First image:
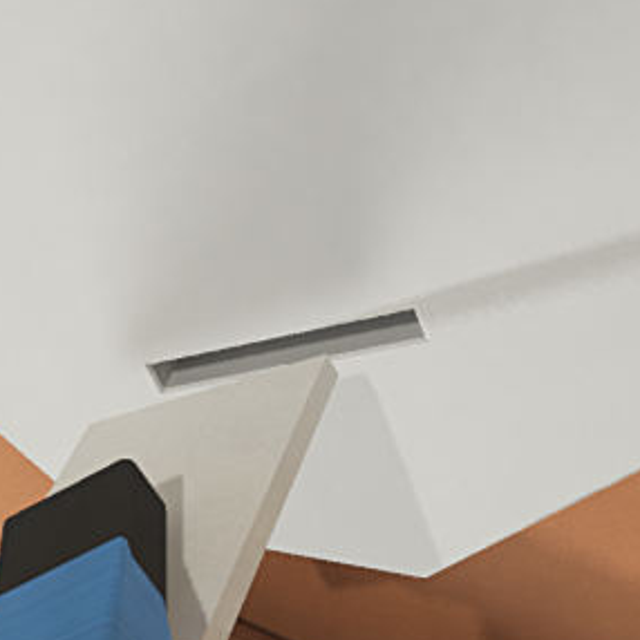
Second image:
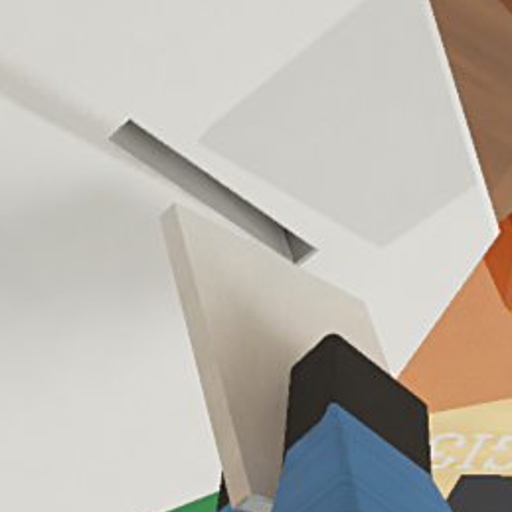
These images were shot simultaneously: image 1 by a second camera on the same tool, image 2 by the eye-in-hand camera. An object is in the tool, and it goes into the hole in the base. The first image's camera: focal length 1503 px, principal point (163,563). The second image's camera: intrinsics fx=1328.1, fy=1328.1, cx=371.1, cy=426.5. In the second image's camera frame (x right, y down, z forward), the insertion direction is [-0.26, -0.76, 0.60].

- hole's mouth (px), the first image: (280,353)
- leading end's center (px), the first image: (208,399)
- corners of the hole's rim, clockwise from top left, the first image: (148,366), (413,310), (425,339), (162,391)
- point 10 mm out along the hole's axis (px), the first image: (245,428)
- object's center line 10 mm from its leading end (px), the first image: (168,477)
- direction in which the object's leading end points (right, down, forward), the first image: [0.33, -0.68, 0.65]
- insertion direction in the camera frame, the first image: [0.33, -0.68, 0.65]
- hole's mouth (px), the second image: (218,199)
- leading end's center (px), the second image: (267,260)
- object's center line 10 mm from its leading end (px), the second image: (292,338)
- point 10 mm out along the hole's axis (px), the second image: (240,274)
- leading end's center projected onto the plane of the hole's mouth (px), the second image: (256,225)
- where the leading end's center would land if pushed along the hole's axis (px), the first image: (225,364)

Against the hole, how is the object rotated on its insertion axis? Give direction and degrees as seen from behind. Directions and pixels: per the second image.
Anticlockwise 5°

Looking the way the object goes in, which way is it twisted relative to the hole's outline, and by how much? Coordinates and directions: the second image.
Counterclockwise, 5°

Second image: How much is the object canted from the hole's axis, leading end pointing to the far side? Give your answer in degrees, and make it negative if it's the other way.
0

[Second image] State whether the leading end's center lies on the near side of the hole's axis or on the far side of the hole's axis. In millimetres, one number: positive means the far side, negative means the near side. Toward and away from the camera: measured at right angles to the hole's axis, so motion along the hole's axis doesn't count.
4.5

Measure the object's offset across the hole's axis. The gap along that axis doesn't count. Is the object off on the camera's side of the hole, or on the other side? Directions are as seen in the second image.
the other side

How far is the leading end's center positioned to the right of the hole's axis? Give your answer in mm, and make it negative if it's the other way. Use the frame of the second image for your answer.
2.7

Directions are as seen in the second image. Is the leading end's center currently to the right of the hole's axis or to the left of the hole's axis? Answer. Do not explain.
right

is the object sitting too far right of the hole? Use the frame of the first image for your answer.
no

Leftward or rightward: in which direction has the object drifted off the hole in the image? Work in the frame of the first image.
Leftward
